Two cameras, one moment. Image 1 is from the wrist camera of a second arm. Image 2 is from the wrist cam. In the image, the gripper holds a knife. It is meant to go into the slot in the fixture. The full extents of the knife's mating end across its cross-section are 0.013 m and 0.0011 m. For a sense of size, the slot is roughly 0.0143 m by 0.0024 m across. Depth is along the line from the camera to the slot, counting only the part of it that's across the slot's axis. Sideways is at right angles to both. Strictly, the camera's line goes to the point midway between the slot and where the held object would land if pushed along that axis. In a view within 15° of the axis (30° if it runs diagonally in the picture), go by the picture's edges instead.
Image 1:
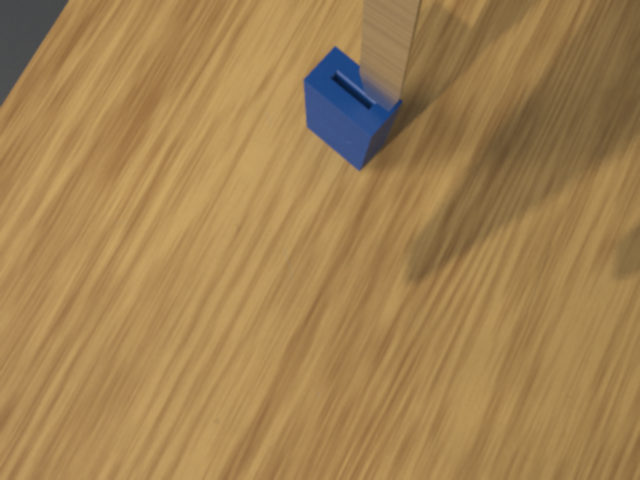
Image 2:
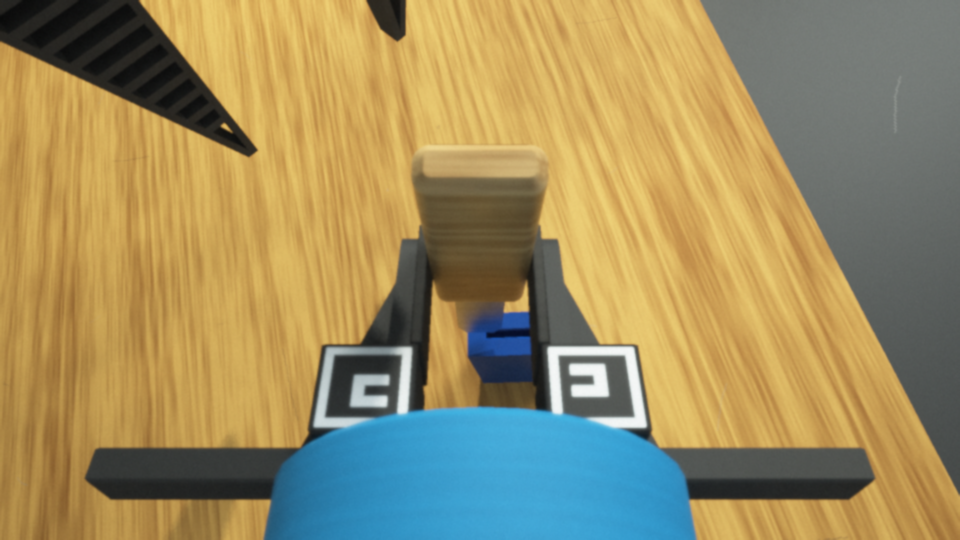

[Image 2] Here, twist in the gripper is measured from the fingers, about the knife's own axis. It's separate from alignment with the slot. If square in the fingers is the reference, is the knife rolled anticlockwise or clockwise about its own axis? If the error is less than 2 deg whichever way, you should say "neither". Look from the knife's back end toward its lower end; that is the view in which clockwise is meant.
neither

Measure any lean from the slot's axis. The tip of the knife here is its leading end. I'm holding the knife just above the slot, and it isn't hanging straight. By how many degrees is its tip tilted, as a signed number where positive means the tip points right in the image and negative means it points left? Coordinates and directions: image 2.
-6°

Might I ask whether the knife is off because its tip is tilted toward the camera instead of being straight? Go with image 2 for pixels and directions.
No

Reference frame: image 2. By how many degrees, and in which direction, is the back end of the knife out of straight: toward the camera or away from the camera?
7°, toward the camera

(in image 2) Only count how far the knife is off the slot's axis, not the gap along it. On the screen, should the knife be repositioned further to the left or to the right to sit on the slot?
It should be repositioned further to the right.

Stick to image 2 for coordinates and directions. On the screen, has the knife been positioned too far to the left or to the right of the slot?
It has been positioned too far to the left.
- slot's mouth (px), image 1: (353, 90)
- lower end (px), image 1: (377, 102)
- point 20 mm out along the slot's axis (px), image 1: (360, 50)
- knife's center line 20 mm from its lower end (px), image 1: (384, 51)
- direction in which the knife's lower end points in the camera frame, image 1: [0.05, 0.28, 0.96]
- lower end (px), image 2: (480, 331)
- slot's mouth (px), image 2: (508, 333)
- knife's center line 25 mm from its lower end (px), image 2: (480, 310)
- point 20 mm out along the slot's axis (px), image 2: (500, 312)
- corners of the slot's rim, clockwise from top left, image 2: (485, 330), (531, 328), (531, 336), (485, 338)
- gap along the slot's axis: 3.6 mm
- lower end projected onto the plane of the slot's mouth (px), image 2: (481, 335)
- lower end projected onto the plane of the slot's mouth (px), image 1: (376, 108)

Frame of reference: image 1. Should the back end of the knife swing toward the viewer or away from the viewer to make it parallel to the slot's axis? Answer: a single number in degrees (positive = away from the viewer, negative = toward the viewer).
-8
